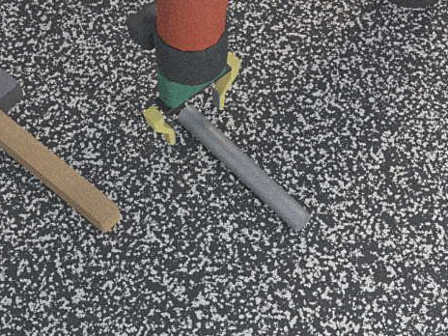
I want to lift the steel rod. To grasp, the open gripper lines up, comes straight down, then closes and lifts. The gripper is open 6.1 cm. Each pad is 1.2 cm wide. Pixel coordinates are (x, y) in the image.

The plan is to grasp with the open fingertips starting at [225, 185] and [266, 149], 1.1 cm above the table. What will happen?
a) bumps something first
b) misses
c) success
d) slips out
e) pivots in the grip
c
